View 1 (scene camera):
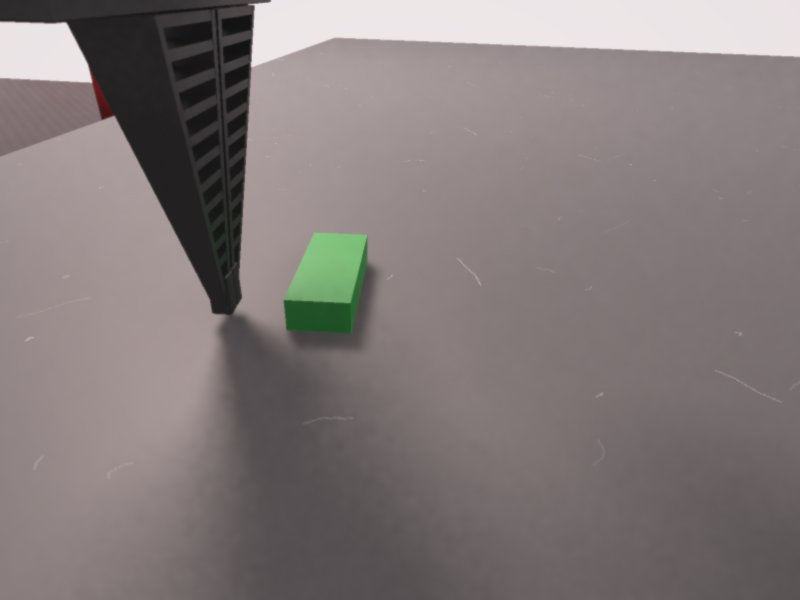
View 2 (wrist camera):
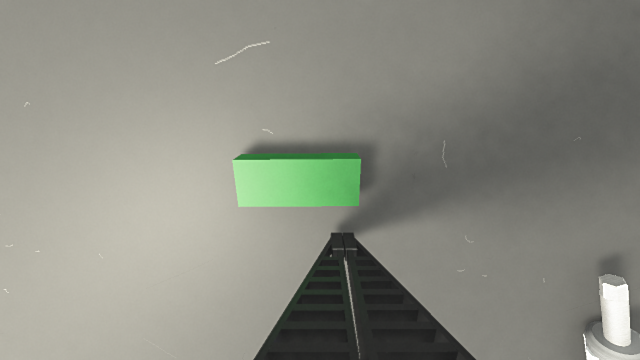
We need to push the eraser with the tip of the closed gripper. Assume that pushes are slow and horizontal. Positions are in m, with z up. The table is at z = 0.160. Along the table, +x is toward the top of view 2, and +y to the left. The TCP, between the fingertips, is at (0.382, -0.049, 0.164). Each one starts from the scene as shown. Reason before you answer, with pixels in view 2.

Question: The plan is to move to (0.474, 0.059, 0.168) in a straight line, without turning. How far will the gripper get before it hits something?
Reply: Path of the gripper's tip: (341, 237) to (63, 30)
Height above the table: 0.004 m to 0.008 m
After 0.028 m, a finger hits the eraser at (299, 205).
Answer: About 0.028 m

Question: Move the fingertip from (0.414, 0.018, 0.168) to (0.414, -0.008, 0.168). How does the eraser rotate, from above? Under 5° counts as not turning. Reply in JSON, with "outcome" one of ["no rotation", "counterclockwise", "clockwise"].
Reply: Center of mass: (298, 179)
Path: (198, 180) to (256, 180)
The line of the push goes through the center of mass.
That leaves almost no lever to turn it.
Answer: {"outcome": "no rotation"}

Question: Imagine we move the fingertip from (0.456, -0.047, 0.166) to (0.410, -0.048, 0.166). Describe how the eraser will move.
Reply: Center of mass: (298, 179)
Path: (343, 82) to (341, 186)
Looking along the push, its line passes 0.020 m left of the center of mass.
Pushing on the left turns it clockwise.
Answer: It slides, and turns clockwise by about 30° (seen from above).

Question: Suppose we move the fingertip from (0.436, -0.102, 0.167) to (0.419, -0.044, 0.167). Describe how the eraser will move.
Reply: Center of mass: (298, 179)
Path: (468, 131) to (334, 169)
The line of the push goes through the center of mass.
That leaves almost no lever to turn it.
Answer: It slides along with almost no turn.

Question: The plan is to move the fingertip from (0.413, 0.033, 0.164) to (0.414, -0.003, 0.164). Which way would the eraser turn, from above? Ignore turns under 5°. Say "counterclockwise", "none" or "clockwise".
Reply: Center of mass: (298, 179)
Path: (170, 179) to (247, 178)
The line of the push goes through the center of mass.
That leaves almost no lever to turn it.
Answer: none
